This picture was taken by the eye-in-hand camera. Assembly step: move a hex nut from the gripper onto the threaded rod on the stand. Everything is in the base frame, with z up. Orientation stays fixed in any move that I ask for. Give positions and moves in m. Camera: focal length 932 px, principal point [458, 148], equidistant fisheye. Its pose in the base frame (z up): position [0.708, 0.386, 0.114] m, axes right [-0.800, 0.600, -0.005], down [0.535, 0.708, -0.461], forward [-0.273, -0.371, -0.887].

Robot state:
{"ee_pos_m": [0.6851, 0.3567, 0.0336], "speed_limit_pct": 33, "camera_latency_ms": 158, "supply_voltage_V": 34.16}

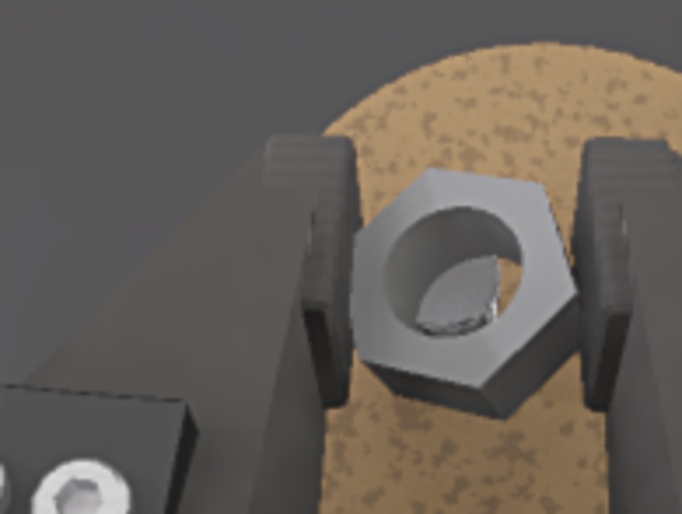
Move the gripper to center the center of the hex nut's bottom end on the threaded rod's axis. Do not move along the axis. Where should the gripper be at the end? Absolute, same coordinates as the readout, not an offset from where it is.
[0.6846, 0.3500, 0.0336]
